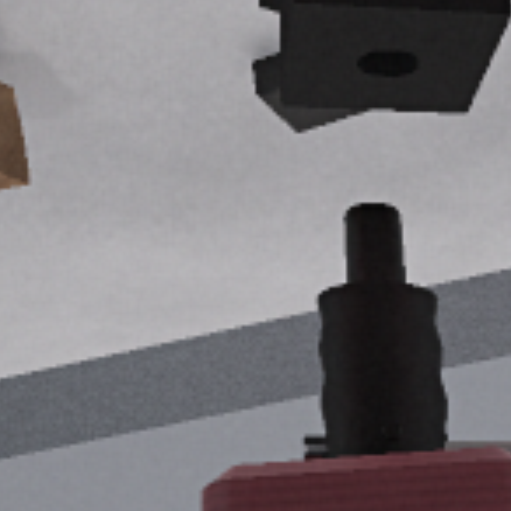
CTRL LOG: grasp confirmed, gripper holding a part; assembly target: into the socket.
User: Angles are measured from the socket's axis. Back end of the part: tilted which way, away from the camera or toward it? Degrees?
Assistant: Toward the camera, 15°
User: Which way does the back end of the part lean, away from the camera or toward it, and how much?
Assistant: Toward the camera, 15 degrees.
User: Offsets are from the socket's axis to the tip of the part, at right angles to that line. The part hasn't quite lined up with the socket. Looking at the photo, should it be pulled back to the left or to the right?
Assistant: It should be pulled back to the right.
